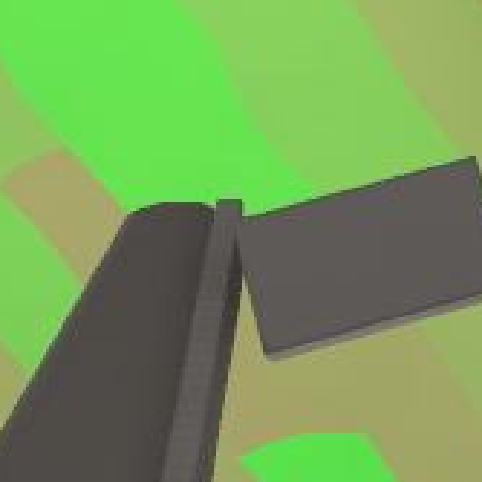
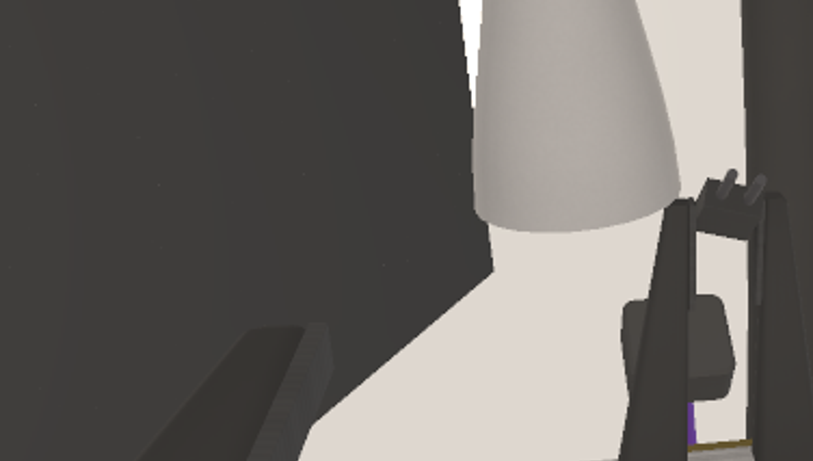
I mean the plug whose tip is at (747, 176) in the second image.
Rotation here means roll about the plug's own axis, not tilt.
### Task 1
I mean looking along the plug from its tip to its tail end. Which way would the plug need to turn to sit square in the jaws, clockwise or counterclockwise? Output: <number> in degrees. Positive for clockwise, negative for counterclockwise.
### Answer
-15
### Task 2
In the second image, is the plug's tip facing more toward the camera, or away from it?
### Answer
Toward
